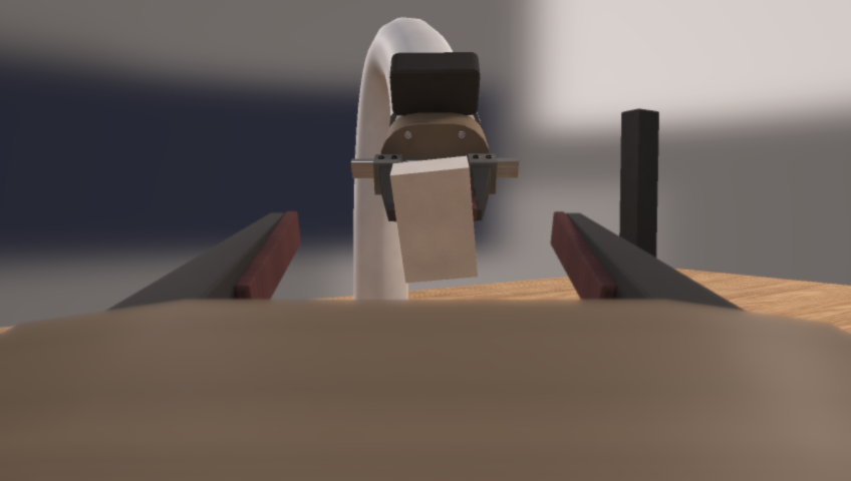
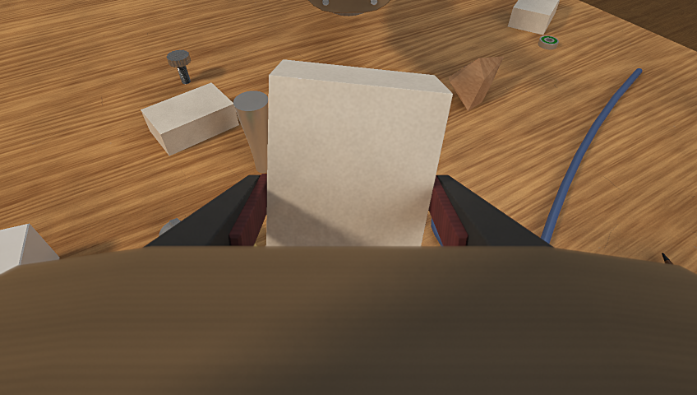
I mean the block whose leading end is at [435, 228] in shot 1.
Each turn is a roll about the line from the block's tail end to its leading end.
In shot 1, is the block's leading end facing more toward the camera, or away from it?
Toward

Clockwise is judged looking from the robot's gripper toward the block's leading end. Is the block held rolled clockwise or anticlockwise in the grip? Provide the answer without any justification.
Clockwise

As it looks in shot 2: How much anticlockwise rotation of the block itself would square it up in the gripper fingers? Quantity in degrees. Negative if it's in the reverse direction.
6
